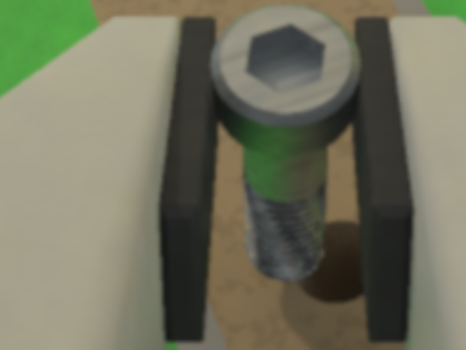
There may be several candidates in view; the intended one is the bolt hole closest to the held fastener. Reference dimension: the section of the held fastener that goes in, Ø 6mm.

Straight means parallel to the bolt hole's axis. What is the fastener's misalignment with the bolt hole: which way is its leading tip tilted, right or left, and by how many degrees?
Left, 11 degrees
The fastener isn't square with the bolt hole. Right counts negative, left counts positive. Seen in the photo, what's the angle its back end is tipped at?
-11°
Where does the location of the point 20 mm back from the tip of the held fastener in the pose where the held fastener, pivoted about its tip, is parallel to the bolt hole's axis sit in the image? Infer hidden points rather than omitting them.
[220, 105]
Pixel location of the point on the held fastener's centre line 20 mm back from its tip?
[285, 99]
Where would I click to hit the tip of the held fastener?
[285, 248]
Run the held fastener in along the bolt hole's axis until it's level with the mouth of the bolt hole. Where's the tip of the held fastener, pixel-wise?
[293, 266]
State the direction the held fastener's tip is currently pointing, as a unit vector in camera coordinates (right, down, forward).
[0.00, 0.56, 0.83]
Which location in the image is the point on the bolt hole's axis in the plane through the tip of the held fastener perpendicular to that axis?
[331, 243]
